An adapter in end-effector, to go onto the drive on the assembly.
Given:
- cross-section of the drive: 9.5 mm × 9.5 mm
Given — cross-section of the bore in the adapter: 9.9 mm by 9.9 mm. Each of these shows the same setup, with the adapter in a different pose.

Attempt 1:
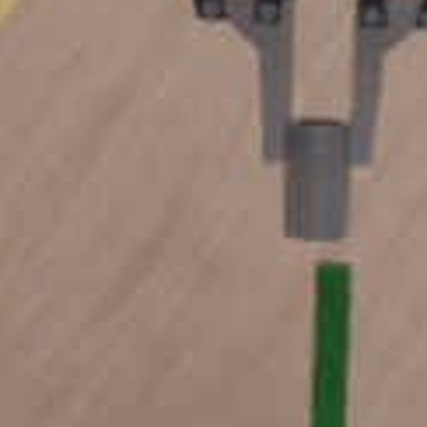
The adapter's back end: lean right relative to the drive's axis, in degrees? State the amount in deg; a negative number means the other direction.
0

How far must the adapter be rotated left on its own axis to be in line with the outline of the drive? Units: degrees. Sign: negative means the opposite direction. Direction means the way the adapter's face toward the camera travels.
-4

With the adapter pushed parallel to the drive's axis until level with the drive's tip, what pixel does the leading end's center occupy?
(315, 265)

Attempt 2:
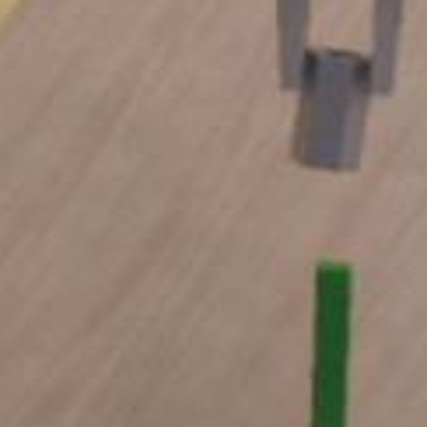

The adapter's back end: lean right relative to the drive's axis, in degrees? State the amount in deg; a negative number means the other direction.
+7

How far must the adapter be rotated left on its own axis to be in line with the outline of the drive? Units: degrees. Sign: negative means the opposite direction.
+28

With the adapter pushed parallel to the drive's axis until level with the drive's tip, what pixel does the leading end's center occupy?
(320, 257)

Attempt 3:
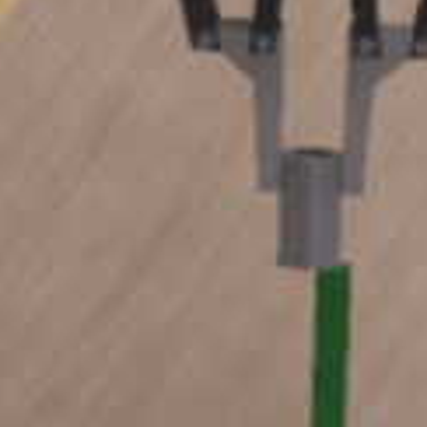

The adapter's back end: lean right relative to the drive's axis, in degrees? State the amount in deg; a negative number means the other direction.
0

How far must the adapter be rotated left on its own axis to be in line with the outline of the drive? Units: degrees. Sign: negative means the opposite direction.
+4

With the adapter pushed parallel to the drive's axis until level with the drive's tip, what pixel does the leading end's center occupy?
(308, 264)

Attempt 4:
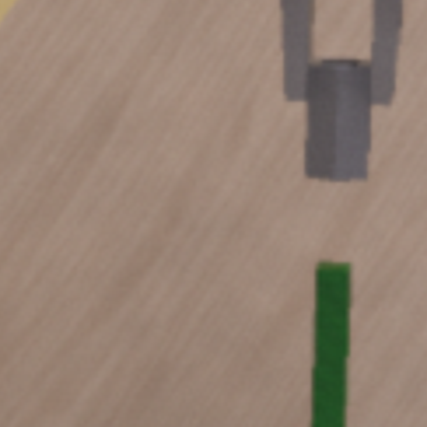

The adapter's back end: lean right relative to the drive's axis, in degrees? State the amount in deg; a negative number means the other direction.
0

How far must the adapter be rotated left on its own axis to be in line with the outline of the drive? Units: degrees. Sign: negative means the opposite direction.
0

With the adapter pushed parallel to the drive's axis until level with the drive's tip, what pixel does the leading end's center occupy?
(334, 265)

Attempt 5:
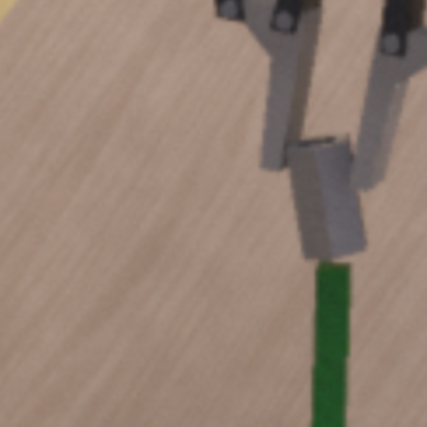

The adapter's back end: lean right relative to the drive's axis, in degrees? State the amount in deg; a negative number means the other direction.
-11

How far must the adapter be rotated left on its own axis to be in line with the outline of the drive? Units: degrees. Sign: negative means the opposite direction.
0

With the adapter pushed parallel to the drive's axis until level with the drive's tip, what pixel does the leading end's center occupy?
(334, 267)

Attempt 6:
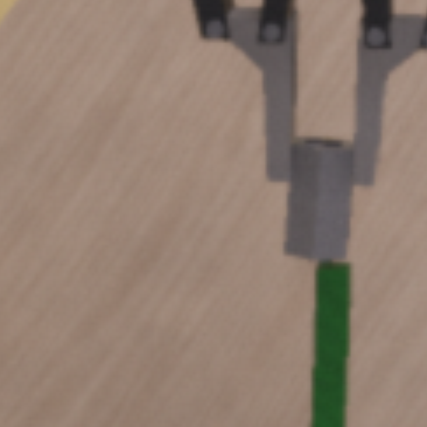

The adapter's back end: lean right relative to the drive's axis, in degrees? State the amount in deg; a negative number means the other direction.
+3

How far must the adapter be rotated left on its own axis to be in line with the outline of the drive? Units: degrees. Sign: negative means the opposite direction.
0

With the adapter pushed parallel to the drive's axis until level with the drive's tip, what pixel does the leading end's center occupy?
(315, 264)

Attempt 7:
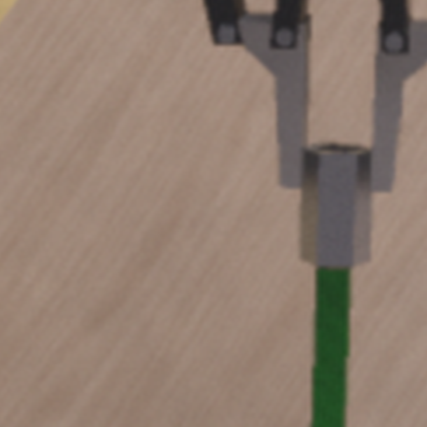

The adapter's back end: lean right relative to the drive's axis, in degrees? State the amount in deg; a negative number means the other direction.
0

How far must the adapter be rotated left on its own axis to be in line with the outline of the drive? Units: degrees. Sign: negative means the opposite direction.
-26

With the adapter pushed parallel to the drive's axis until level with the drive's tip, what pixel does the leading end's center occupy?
(334, 269)

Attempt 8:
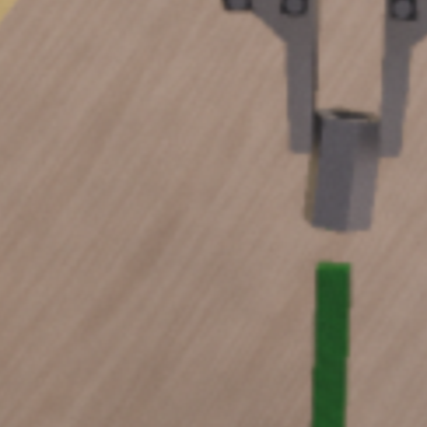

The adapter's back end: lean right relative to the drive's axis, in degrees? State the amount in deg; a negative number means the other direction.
+5

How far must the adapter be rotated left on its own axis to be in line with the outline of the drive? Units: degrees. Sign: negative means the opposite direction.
+20

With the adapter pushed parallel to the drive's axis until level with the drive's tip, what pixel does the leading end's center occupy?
(335, 259)
